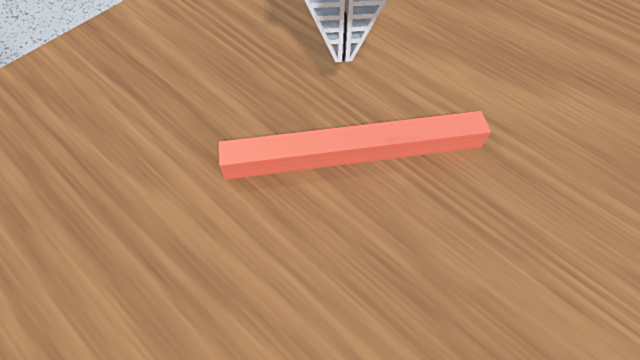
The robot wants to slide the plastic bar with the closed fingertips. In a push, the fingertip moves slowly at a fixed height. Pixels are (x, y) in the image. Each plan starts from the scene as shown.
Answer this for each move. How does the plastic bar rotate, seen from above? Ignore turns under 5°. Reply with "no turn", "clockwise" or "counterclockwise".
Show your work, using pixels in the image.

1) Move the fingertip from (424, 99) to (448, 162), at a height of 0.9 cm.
Center of mass: (355, 144)
Looking along the push, its line passes 6.3 cm left of the center of mass.
Pushing on the left turns it clockwise.
Answer: clockwise

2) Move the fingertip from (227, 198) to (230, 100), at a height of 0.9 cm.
Center of mass: (355, 144)
Looking along the push, its line passes 9.1 cm left of the center of mass.
Pushing on the left turns it clockwise.
Answer: clockwise

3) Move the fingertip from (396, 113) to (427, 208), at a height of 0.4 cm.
Center of mass: (355, 144)
Looking along the push, its line passes 3.9 cm left of the center of mass.
Pushing on the left turns it clockwise.
Answer: clockwise

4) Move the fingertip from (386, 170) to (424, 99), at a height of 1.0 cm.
Center of mass: (355, 144)
Looking along the push, its line passes 2.9 cm right of the center of mass.
Pushing on the right turns it counterclockwise.
Answer: counterclockwise

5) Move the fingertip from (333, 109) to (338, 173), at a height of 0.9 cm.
Center of mass: (355, 144)
Looking along the push, its line passes 1.4 cm right of the center of mass.
Pushing on the right turns it counterclockwise.
Answer: counterclockwise
